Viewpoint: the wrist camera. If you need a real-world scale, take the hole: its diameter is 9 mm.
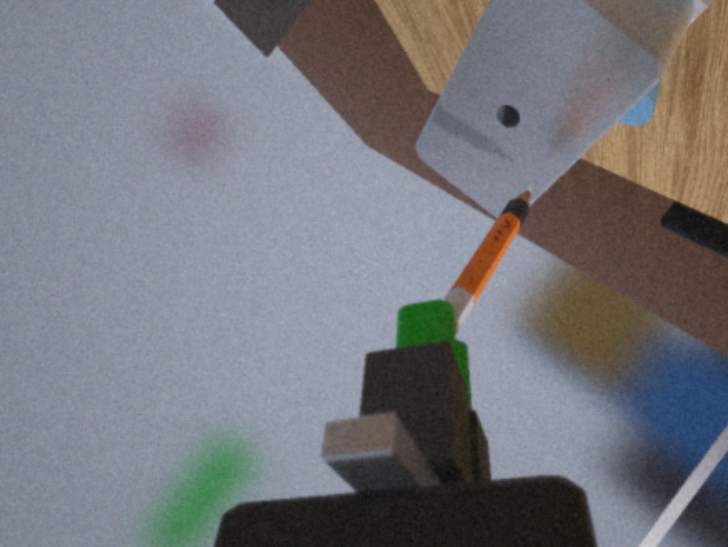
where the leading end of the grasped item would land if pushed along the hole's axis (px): (540, 173)
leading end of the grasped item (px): (530, 188)
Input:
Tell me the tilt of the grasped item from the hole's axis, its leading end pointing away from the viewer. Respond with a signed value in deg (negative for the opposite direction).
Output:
8
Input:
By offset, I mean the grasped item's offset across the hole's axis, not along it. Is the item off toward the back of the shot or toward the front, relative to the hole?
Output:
Toward the back
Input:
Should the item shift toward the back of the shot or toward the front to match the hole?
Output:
Toward the front
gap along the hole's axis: 9 mm
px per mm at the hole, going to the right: 2.8
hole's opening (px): (508, 116)
